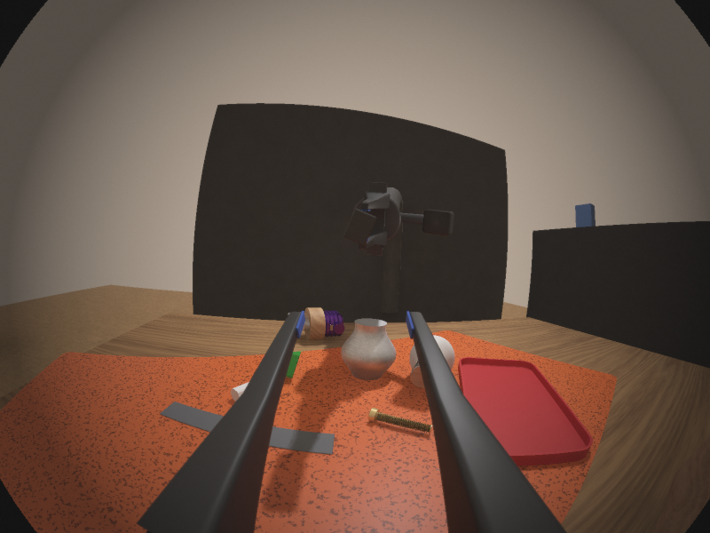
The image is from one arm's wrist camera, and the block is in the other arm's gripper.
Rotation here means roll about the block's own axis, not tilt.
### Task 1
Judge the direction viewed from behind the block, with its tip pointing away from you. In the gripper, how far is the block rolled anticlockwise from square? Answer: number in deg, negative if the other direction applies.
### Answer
20

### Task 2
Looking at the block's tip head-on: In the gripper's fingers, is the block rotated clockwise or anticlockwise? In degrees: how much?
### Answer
Clockwise, 20 degrees
